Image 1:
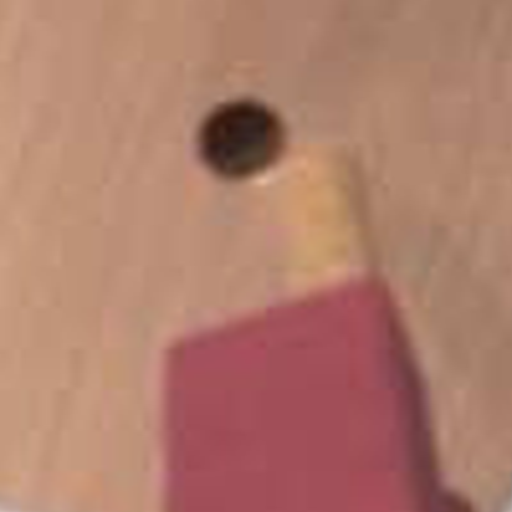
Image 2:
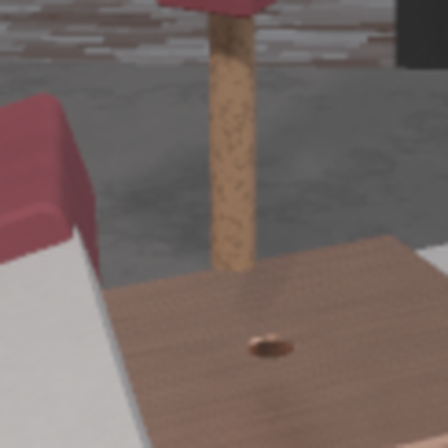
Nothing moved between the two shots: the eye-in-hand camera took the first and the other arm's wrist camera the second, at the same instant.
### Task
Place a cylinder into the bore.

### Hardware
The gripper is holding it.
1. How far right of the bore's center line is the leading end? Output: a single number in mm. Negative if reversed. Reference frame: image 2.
-5.0

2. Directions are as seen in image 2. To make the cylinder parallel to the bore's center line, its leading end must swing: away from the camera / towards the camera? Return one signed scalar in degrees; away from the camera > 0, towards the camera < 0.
1

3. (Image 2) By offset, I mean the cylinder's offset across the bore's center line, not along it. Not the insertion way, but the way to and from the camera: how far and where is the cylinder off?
2.0 mm too far from the camera

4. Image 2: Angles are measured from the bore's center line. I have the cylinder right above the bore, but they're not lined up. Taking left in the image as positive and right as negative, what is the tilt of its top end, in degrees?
-2°
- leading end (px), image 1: (319, 180)
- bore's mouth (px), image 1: (243, 142)
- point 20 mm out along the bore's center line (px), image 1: (259, 255)
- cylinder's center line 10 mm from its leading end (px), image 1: (329, 243)
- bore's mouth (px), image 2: (270, 347)
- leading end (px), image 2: (233, 263)
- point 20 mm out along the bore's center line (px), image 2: (266, 218)
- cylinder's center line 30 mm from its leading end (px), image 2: (231, 53)
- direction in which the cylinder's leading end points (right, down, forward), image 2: [-0.01, 0.83, 0.56]
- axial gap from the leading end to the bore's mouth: 12.6 mm
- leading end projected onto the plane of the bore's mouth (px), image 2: (236, 342)
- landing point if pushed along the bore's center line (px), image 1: (306, 113)
